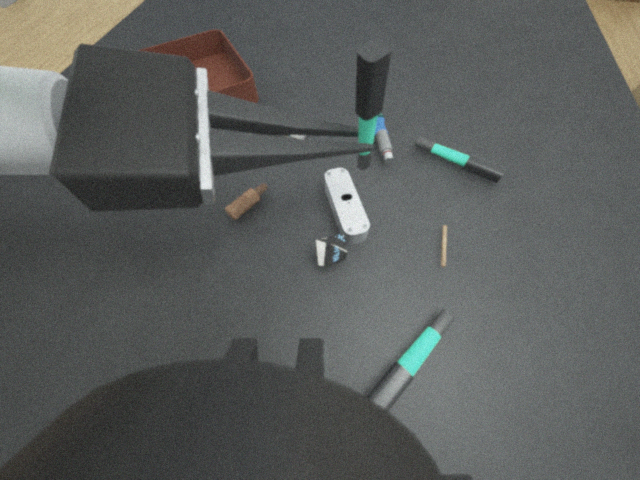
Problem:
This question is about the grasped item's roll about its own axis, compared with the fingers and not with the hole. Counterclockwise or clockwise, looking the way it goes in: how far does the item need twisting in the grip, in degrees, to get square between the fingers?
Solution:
clockwise, 24 degrees
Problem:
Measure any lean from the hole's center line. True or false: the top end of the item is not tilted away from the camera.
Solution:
True
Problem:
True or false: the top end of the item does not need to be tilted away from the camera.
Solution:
False
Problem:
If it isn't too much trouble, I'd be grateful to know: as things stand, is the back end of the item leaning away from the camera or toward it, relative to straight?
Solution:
Toward
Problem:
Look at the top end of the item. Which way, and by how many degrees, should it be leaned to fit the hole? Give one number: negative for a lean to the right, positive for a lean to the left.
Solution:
-3°
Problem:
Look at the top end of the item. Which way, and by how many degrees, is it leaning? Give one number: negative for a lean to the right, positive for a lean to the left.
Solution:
+3°
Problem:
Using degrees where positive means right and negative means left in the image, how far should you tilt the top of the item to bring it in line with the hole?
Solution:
3°
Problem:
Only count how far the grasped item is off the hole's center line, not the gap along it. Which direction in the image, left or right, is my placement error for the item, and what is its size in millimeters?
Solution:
Right, 12 mm
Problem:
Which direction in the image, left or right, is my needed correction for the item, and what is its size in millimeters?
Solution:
Left, 12 mm
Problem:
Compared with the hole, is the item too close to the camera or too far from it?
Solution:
Too far
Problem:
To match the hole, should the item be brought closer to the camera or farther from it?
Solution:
Closer
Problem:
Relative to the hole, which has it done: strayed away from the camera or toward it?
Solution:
away
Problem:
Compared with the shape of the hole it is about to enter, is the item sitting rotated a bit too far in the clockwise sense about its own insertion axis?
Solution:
No
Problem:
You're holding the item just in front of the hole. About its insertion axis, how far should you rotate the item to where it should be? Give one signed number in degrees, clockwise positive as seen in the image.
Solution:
+19°
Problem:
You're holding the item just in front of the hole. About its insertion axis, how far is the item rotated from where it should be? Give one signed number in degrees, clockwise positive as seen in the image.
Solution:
-19°
